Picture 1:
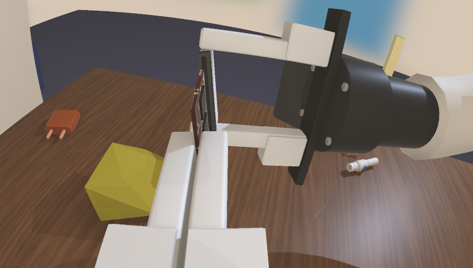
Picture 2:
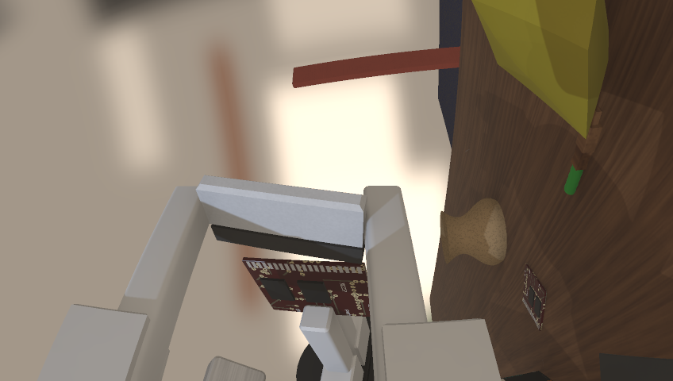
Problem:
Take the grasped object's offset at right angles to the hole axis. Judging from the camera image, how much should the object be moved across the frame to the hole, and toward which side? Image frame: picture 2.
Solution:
3 mm toward the left
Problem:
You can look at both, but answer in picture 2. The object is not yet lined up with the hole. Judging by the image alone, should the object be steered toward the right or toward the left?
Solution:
Toward the left
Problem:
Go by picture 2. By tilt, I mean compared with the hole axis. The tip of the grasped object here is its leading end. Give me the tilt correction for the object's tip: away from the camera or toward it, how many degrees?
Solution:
Toward the camera, 4°
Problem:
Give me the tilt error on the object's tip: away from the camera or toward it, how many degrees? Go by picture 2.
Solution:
Away from the camera, 4°
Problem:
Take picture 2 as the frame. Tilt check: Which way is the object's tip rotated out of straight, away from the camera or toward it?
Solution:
The tip is rotated 4° away from the camera.
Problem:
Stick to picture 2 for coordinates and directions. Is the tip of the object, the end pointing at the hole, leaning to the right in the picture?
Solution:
No
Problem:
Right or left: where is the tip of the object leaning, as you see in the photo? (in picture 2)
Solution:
left
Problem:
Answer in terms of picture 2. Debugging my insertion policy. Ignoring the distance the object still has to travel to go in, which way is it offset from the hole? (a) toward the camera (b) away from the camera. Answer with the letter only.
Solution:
a
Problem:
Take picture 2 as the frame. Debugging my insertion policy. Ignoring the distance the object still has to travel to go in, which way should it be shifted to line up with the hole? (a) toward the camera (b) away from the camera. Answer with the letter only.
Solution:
b
